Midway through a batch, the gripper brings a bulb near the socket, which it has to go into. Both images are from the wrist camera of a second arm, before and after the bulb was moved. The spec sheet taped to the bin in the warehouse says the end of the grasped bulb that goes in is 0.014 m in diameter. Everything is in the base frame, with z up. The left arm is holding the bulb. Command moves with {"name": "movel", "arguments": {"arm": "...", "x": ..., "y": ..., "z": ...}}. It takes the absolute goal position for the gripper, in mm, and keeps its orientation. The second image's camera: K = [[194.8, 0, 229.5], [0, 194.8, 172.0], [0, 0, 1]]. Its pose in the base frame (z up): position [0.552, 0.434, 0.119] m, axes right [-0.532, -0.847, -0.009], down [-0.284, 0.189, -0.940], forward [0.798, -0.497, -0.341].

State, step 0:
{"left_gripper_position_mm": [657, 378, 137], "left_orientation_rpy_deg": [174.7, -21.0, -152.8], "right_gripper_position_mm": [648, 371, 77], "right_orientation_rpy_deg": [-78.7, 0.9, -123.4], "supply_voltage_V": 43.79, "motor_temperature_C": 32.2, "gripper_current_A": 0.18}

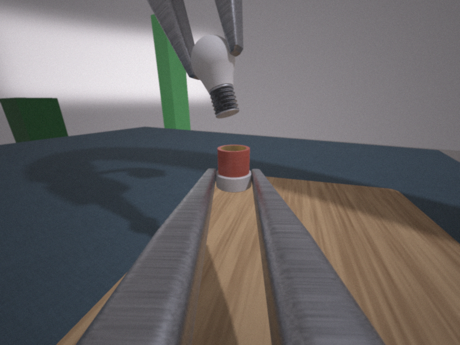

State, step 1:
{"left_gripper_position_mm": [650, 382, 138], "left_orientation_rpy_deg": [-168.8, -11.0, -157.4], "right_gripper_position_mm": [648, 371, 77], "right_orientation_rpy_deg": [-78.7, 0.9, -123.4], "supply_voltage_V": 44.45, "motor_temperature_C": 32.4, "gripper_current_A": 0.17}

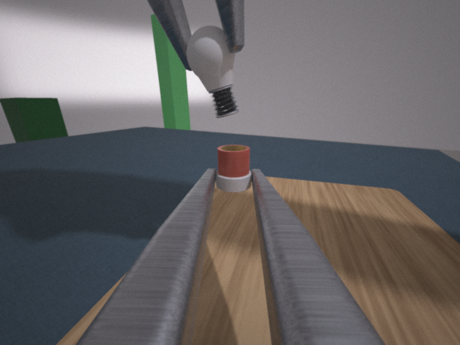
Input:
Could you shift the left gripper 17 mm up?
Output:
{"name": "movel", "arguments": {"arm": "left", "x": 650, "y": 382, "z": 155}}
